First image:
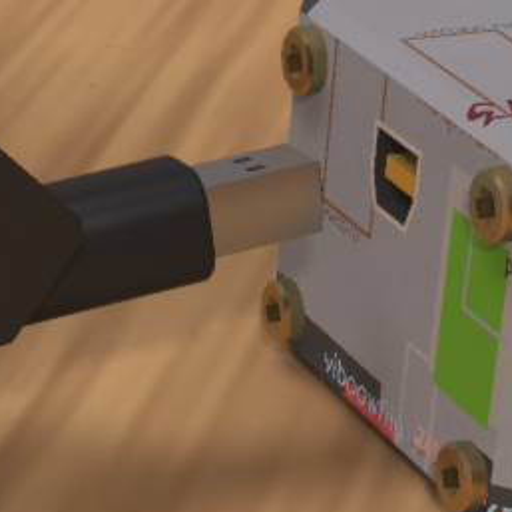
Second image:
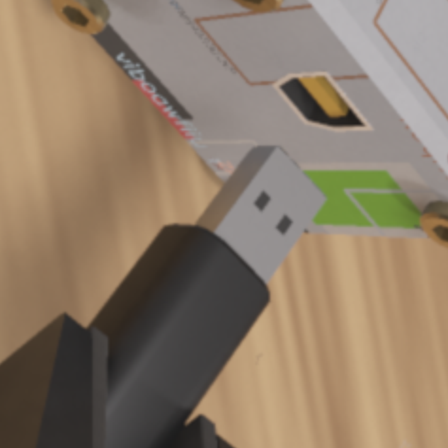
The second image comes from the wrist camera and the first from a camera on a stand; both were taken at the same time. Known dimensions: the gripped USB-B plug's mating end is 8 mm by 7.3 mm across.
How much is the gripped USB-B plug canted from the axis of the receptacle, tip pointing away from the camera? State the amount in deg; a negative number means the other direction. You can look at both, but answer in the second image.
-5

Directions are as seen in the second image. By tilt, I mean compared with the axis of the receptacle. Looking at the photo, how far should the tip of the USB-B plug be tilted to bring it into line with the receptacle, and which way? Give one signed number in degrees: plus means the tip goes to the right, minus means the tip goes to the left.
-8°

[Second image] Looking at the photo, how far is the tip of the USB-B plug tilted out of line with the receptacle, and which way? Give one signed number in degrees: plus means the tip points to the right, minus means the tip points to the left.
8°

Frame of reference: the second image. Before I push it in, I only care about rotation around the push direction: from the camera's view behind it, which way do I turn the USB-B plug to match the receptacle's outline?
Clockwise

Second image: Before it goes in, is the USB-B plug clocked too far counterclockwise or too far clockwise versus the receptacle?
counterclockwise
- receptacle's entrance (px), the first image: (394, 178)
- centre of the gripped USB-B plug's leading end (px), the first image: (308, 188)
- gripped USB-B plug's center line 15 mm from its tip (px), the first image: (162, 223)
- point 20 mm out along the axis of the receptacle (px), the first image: (206, 201)
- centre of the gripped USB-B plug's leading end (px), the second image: (283, 170)
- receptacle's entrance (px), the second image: (318, 102)
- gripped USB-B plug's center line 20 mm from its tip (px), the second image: (172, 322)
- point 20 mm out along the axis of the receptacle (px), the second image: (238, 254)
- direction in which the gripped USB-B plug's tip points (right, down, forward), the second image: [0.59, -0.69, 0.42]
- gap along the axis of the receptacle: 9.3 mm
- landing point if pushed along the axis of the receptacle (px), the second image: (319, 102)
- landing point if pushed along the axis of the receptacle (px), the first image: (394, 177)
